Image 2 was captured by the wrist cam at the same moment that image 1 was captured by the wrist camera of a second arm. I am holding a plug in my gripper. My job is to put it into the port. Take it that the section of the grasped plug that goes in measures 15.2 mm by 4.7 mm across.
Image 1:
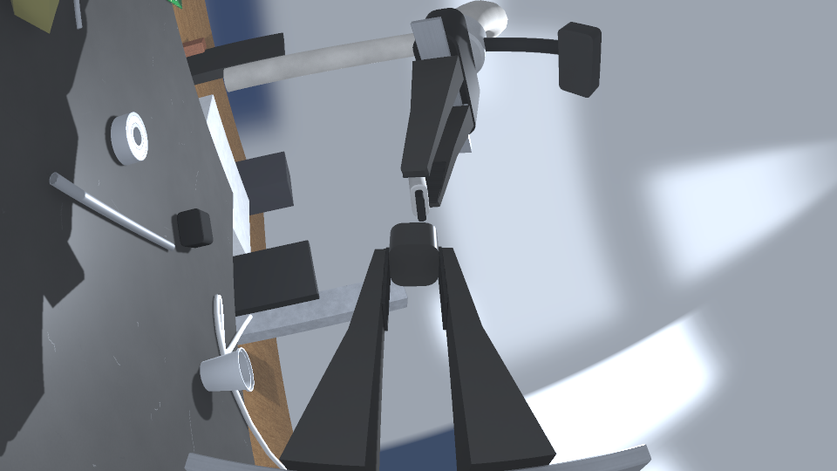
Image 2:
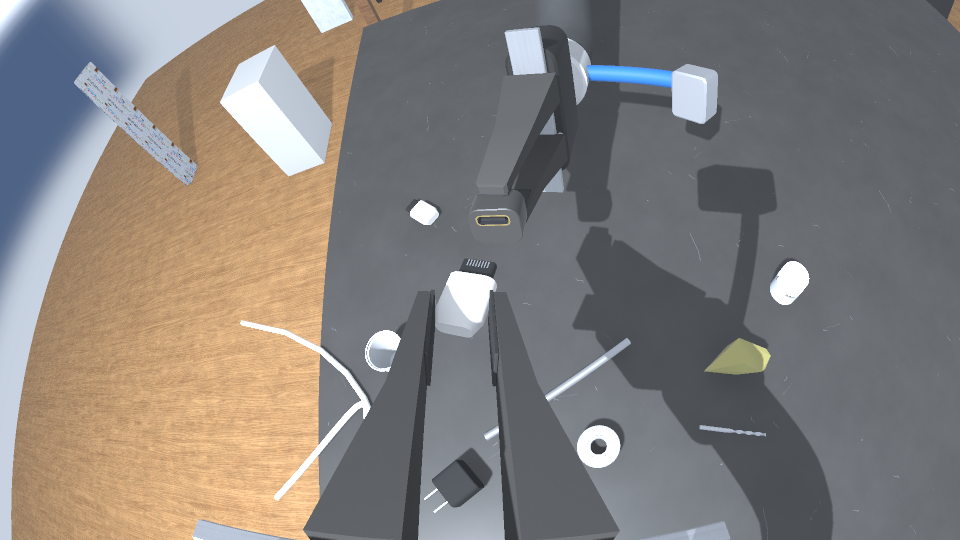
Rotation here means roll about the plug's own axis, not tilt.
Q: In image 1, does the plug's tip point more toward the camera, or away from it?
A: Toward
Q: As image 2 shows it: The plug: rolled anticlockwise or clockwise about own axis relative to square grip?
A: Anticlockwise
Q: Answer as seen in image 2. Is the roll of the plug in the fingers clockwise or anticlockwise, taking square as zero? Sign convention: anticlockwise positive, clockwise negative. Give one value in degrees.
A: 11
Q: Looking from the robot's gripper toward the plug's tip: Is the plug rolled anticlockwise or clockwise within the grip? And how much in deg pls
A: Anticlockwise, 11 degrees
